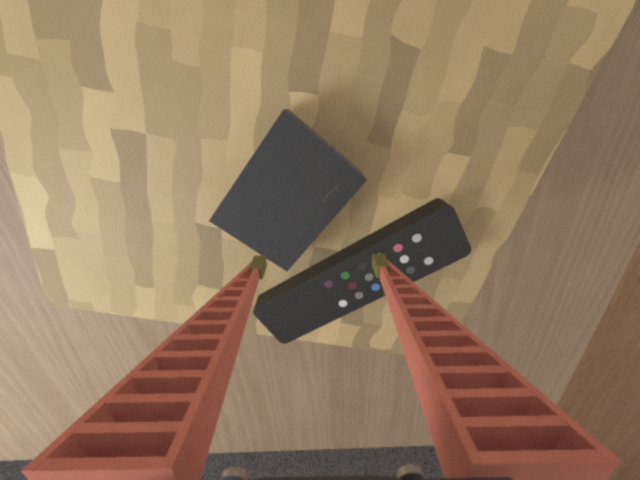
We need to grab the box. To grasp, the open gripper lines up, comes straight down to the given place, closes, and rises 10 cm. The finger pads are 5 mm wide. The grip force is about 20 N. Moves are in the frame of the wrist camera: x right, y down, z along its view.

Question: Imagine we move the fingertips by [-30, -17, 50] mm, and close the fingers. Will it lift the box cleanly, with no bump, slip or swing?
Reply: No.

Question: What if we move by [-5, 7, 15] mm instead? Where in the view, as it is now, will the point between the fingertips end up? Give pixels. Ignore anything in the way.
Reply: [311, 268]

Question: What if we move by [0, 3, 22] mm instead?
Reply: [319, 261]

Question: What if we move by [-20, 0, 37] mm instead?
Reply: [292, 256]

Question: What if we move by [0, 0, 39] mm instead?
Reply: [319, 256]
